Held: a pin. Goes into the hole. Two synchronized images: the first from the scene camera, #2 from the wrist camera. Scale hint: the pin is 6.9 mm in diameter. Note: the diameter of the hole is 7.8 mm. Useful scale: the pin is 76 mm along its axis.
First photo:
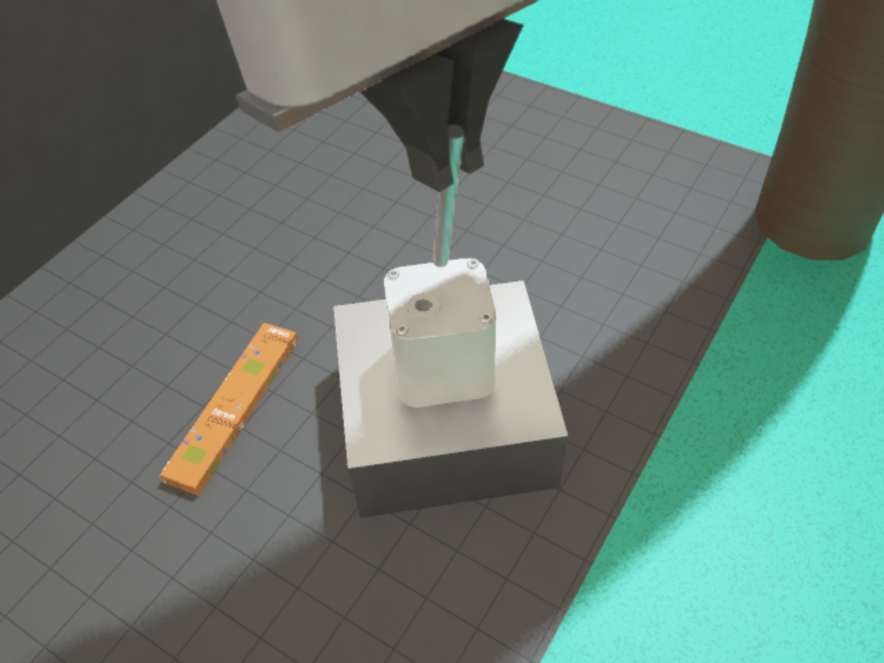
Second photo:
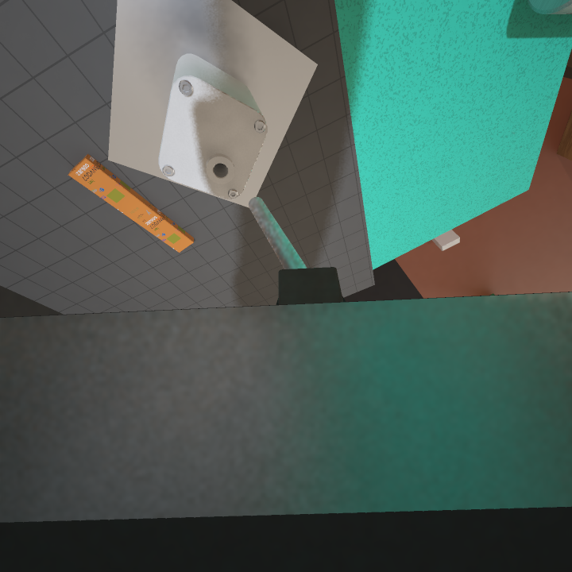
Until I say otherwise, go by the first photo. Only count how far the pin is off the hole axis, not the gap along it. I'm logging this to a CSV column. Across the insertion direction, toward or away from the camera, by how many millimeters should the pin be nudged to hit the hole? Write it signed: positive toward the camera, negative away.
-10
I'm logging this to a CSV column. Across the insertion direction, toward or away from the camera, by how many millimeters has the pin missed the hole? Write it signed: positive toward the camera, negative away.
10
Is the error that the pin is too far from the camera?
No
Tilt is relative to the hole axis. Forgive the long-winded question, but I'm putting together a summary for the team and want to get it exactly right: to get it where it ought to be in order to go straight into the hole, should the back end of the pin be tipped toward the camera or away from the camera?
Away
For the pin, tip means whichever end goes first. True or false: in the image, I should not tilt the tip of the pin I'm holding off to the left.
True
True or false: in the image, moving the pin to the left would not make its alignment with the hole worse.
True
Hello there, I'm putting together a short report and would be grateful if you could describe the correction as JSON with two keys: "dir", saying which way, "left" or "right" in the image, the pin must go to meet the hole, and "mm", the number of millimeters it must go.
{"dir": "left", "mm": 9}
